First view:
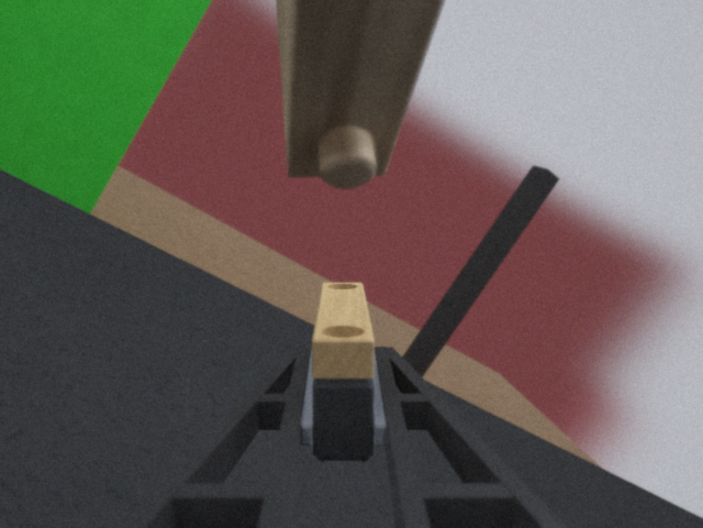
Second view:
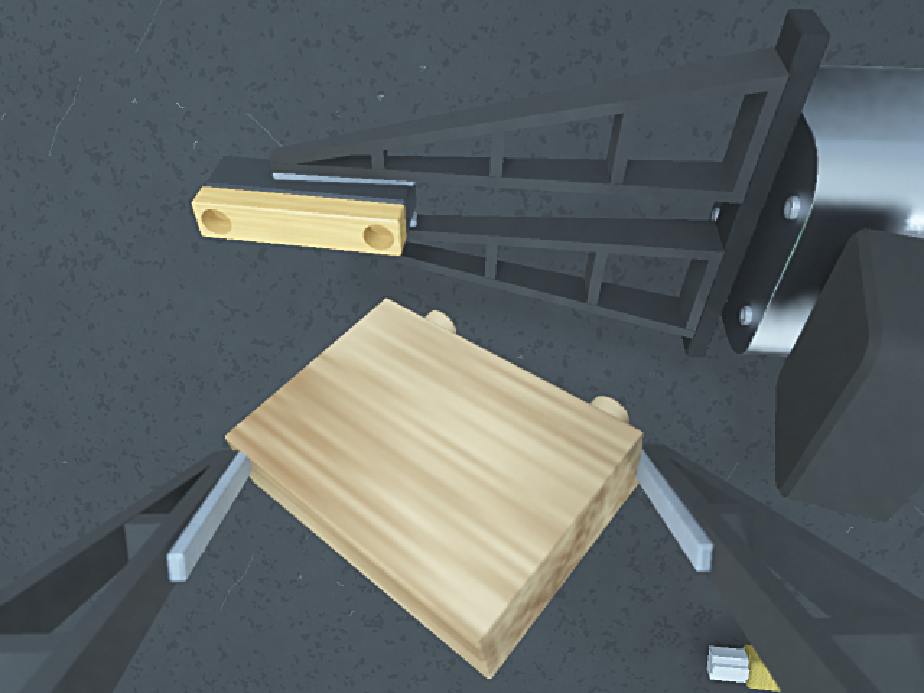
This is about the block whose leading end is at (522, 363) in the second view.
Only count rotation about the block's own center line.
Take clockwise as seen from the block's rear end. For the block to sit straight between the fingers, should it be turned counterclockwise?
no
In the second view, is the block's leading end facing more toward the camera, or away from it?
away
